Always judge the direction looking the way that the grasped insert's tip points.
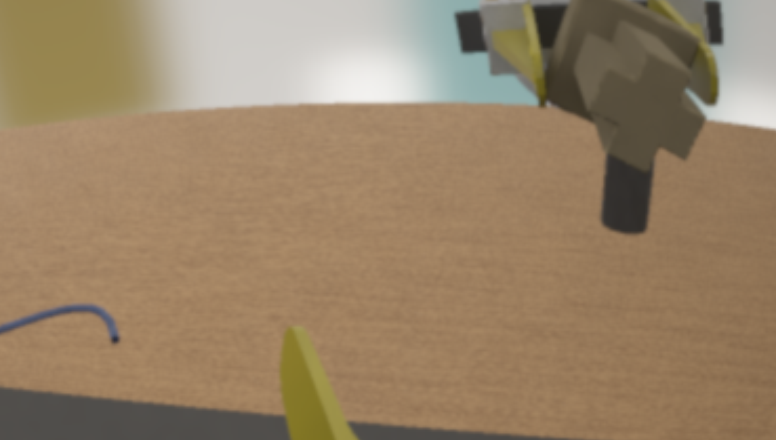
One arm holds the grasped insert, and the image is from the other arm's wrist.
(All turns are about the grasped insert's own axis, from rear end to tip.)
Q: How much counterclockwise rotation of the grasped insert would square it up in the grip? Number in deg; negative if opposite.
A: -27
